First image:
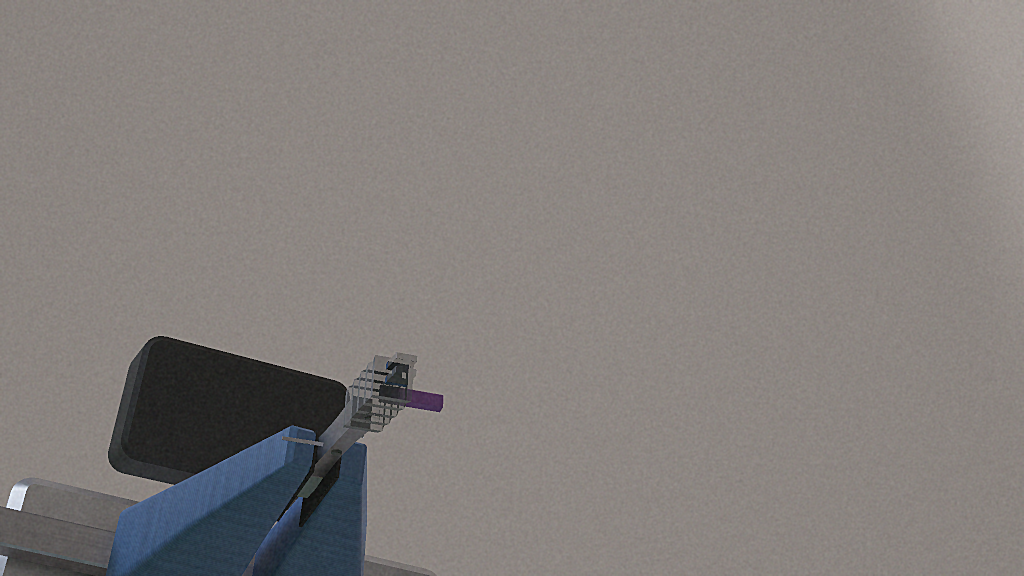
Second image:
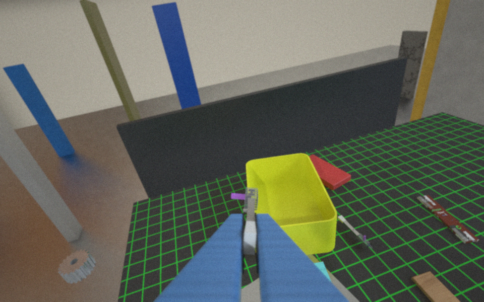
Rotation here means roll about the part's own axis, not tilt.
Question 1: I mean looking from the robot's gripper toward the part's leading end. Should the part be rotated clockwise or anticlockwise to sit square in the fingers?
anticlockwise
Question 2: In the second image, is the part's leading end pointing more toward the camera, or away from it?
away
